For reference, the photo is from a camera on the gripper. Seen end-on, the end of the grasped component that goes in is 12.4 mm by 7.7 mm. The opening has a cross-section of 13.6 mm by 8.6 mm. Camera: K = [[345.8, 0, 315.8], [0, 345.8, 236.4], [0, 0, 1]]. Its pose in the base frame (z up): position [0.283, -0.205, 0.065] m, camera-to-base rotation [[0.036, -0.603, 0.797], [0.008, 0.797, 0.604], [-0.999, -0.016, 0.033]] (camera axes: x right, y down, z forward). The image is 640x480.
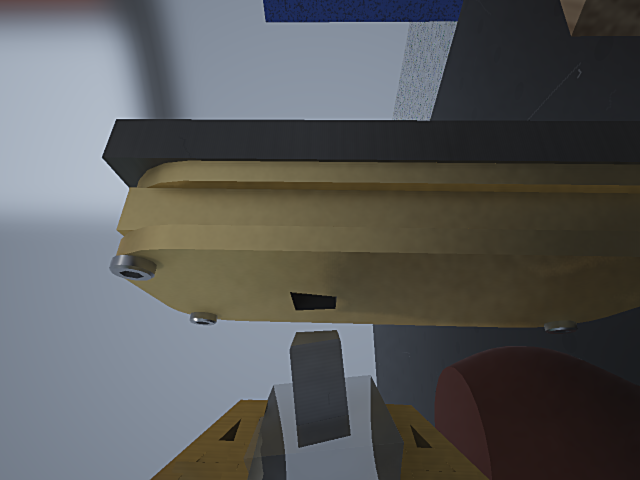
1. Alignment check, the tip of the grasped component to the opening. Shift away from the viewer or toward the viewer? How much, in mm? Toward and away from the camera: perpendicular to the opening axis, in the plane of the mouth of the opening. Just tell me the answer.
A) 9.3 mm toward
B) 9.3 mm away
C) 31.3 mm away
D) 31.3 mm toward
B
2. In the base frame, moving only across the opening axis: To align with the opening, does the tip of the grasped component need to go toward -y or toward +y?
+y
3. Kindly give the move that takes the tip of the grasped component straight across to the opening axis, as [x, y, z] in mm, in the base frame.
[4.2, 8.3, 0.7]
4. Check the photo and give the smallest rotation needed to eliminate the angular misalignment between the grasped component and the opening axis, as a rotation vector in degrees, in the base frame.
[3, 6, 20]
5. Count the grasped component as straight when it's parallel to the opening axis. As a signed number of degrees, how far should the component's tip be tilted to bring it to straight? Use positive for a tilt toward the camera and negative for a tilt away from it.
-20.2°
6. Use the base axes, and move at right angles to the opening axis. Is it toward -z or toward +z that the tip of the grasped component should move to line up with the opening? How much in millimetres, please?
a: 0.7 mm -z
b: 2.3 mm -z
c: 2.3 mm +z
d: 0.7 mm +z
d
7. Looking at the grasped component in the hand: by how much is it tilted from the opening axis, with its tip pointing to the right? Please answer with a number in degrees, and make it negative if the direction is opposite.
-7.5
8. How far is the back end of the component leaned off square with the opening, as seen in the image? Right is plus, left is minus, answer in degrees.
7.5°
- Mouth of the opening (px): [314, 302]
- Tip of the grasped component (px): [315, 336]
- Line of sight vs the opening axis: 74.7°
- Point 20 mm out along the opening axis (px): [310, 416]
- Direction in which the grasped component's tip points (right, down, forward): [-0.10, -0.99, 0.10]
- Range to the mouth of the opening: 7.0 cm
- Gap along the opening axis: 8.1 mm
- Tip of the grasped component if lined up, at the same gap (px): [313, 345]
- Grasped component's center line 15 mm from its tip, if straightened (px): [312, 442]
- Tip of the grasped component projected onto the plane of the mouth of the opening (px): [317, 288]
